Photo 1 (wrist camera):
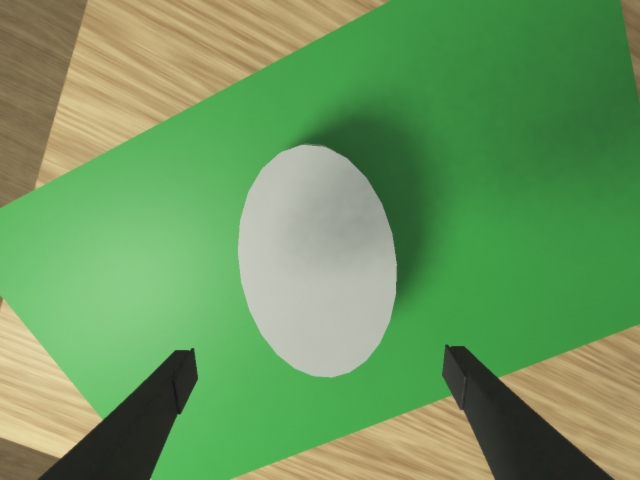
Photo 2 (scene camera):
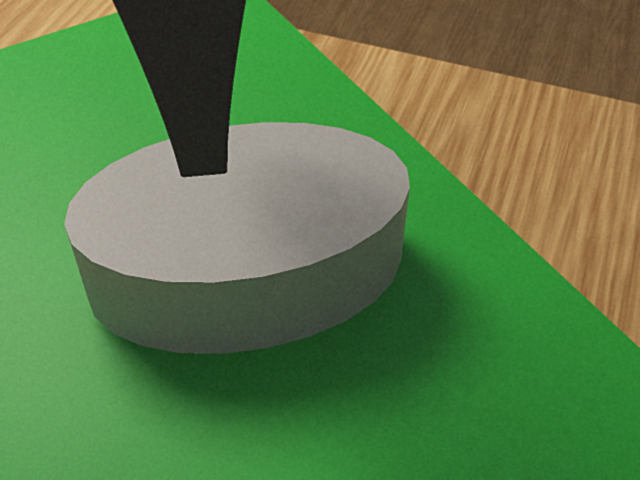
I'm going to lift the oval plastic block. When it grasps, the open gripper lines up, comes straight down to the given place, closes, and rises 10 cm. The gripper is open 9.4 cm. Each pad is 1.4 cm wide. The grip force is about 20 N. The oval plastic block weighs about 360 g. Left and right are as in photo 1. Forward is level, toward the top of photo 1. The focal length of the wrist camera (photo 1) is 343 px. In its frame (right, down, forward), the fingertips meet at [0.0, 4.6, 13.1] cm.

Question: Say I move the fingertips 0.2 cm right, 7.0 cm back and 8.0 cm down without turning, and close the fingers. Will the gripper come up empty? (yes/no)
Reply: yes

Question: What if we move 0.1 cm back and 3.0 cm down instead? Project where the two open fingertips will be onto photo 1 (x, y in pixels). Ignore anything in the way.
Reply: [218, 324] and [420, 321]

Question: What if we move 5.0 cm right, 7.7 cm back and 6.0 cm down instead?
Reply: [323, 408] and [476, 406]
